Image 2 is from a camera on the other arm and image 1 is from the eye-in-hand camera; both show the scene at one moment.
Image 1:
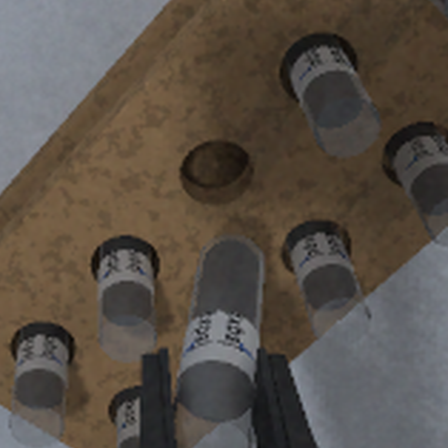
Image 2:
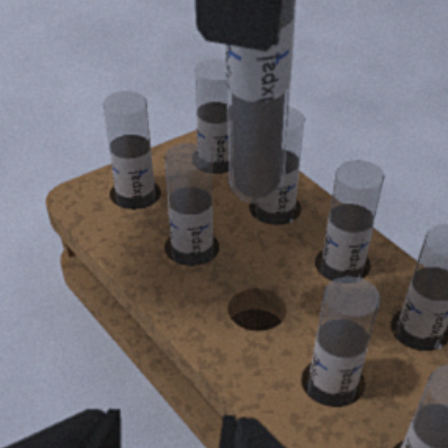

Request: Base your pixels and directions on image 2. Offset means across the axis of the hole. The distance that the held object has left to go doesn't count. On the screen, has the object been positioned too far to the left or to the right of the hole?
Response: It has been positioned too far to the left.
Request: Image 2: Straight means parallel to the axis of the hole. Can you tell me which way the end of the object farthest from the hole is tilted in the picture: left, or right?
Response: Left
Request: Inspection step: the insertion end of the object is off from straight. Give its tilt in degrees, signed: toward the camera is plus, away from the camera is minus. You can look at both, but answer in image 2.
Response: -9.6°
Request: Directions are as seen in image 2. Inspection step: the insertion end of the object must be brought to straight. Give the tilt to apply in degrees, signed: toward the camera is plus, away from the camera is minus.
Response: 9.6°
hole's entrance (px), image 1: (216, 173)
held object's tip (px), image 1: (232, 258)
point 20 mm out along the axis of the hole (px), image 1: (227, 227)
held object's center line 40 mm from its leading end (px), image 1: (211, 426)
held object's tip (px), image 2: (256, 185)
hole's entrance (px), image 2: (257, 309)
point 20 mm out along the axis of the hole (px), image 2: (261, 238)
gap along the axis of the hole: 32.6 mm
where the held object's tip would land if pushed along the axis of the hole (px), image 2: (250, 310)
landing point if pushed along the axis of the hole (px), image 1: (212, 165)
